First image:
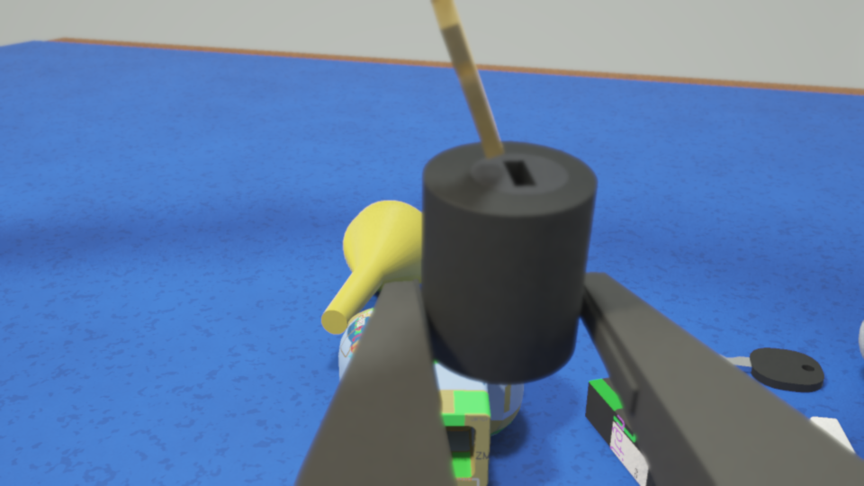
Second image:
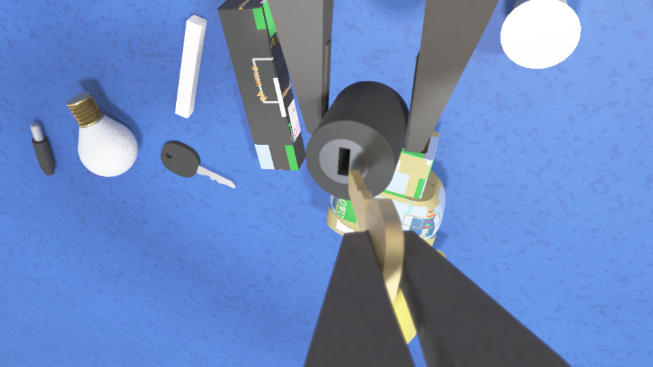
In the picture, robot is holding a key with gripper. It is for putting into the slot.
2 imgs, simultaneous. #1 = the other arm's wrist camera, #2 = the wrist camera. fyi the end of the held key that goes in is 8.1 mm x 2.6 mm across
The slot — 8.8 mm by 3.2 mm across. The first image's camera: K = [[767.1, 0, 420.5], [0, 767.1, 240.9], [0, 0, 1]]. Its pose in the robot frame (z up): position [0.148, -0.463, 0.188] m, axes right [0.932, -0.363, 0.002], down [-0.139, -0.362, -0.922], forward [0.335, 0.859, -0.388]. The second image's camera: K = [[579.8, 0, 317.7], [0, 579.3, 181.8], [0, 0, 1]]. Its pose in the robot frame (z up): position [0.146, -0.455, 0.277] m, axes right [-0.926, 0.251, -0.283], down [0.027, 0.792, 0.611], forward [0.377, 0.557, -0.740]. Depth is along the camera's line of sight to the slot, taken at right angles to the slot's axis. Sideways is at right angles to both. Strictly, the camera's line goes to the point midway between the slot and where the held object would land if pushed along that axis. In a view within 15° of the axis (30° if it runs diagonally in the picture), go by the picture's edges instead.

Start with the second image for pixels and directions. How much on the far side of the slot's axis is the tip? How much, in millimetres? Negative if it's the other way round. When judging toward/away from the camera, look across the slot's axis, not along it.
0.4
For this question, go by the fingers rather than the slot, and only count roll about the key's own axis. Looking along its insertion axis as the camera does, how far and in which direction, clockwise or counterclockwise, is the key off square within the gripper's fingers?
It's 6° clockwise off square in the fingers.
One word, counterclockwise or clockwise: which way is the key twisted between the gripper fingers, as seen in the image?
clockwise
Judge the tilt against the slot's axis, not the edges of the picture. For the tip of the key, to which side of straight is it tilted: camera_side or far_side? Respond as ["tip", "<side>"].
["tip", "far_side"]
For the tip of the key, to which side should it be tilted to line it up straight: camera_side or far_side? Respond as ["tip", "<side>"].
["tip", "camera_side"]
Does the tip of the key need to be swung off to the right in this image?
Yes.
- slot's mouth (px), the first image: [519, 173]
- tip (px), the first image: [494, 152]
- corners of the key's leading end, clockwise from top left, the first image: [485, 150], [501, 145], [504, 153], [487, 159]
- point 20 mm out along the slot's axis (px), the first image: [530, 36]
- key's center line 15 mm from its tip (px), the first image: [463, 61]
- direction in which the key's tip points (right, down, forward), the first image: [0.33, 0.74, 0.59]
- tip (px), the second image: [353, 173]
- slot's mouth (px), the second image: [343, 161]
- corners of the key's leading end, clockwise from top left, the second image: [349, 169], [359, 170], [357, 178], [348, 177]
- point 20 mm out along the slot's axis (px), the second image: [324, 200]
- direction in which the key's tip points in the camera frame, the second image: [-0.09, -0.45, 0.89]
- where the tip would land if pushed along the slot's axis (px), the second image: [355, 168]
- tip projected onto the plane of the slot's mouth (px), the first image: [493, 169]
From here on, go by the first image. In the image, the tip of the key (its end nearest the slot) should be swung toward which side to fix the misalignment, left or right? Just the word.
left
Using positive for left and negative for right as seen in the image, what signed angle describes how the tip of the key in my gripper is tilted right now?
-19°
